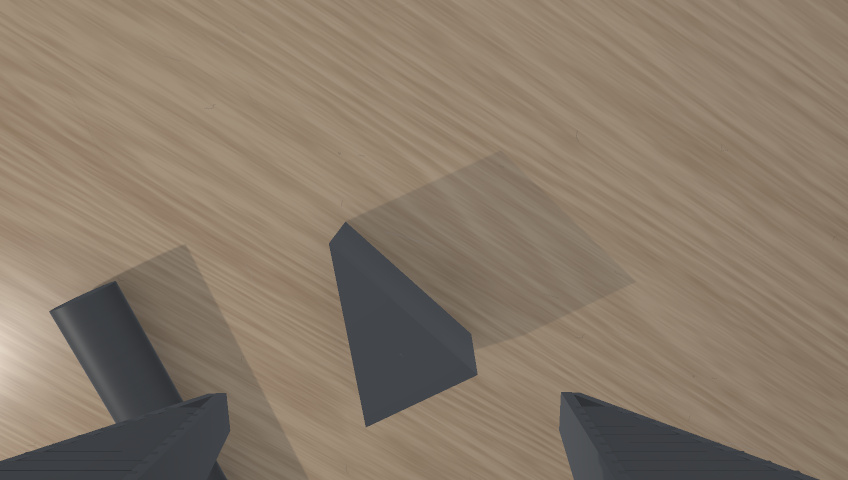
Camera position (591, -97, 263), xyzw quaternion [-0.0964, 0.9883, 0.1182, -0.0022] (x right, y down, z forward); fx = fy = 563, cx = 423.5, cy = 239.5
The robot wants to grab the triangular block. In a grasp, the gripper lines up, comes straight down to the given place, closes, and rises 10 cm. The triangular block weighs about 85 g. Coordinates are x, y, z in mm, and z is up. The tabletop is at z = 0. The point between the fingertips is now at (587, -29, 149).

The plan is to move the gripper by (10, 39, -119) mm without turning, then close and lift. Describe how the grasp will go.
A finger hits the triangular block on the way in.
